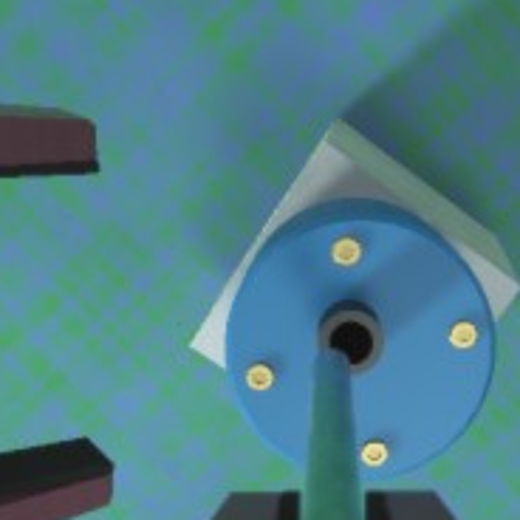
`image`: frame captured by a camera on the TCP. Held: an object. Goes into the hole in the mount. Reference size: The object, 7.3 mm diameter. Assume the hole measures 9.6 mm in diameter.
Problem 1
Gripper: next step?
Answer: Shift the object 4.4 mm to the right. Then slide it straight in.
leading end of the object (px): [331, 366]
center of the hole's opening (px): [350, 343]
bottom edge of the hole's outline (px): [350, 365]
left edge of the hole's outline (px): [328, 343]
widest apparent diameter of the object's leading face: 37 px
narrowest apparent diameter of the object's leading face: 36 px
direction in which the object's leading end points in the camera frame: [-0.02, -0.34, 0.94]
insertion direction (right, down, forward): [-0.03, -0.34, 0.94]
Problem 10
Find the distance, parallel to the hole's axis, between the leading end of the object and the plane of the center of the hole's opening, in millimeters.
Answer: Unclear from nearly end-on: probably 9 to 32 mm. A look from the side would help.
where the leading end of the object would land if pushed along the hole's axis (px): [330, 341]
